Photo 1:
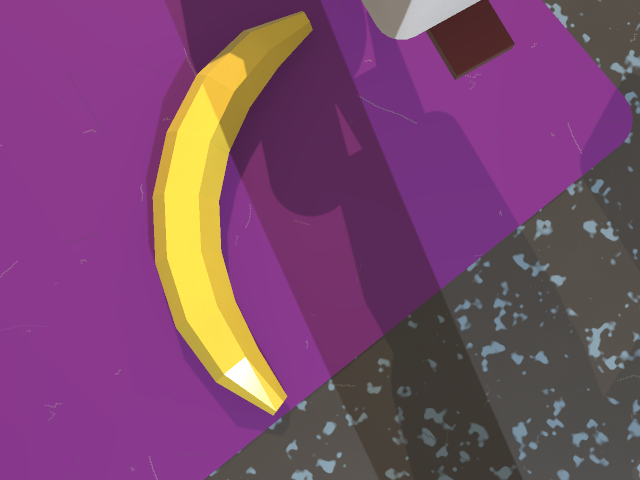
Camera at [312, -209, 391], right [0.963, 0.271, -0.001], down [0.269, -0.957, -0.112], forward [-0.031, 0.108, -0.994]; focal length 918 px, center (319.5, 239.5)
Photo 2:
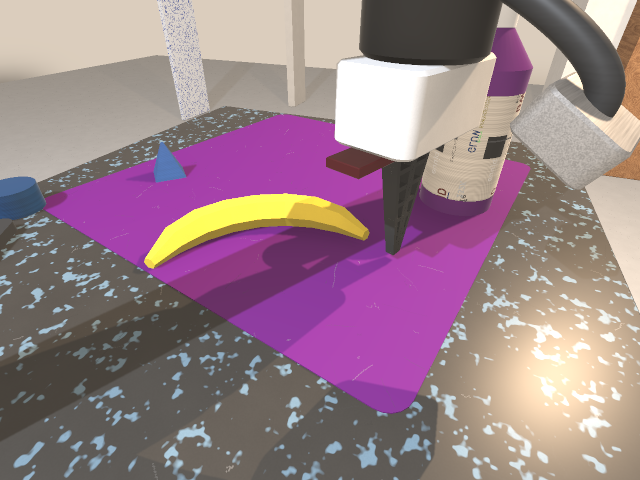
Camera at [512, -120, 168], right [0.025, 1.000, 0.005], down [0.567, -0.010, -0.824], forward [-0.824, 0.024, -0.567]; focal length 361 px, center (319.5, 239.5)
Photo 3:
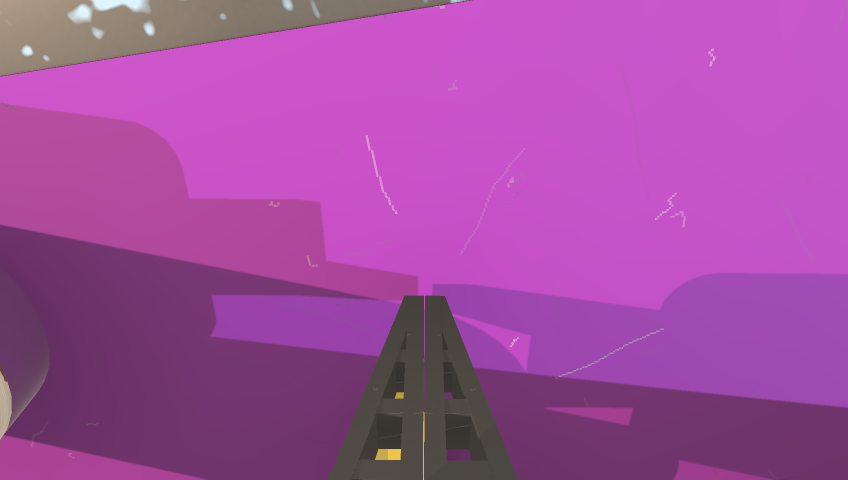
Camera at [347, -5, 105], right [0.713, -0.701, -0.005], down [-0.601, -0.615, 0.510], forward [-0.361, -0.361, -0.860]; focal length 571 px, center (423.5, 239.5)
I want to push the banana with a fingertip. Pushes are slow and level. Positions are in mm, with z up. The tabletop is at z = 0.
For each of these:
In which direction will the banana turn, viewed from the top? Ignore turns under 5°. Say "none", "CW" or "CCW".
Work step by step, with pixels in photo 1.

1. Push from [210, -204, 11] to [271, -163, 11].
Center of mass: [212, 201]
Path: [88, 265] to [256, 211]
Looking along the push, its line passes 10 mm right of the center of mass.
Pushing on the right turns it counterclockwise.
Answer: CCW
